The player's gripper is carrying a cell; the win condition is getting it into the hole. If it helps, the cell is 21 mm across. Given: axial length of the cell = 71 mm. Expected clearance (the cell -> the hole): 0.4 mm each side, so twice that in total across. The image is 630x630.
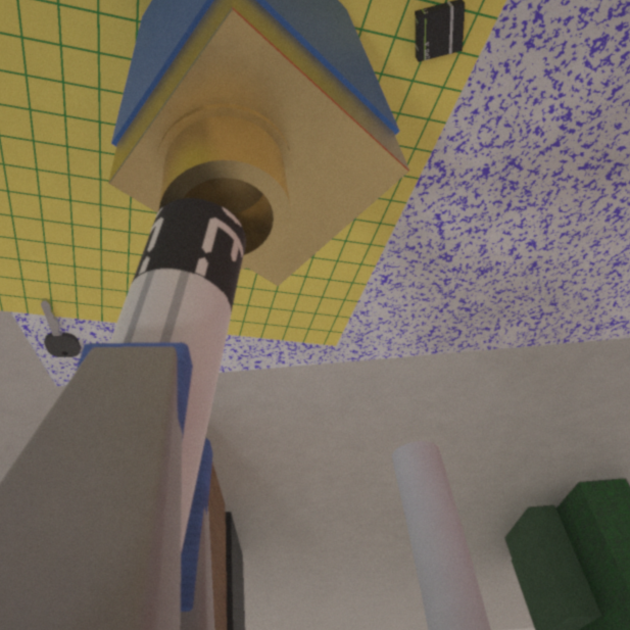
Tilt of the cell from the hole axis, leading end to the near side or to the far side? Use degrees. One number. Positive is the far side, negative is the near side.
-5.1
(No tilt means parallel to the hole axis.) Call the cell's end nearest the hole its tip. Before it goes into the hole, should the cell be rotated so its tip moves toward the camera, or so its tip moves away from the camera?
It should be rotated so its tip moves away from the camera.
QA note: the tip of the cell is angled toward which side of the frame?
Right
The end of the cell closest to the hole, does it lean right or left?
It leans right.
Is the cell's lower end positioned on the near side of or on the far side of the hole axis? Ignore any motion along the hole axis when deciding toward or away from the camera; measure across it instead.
Far side
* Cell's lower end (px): (200, 235)
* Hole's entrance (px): (225, 220)
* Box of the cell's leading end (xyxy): [154, 197, 246, 268]
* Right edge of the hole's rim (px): (273, 222)
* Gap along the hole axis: 2 mm
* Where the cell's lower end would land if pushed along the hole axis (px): (200, 229)
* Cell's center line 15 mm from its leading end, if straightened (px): (198, 280)
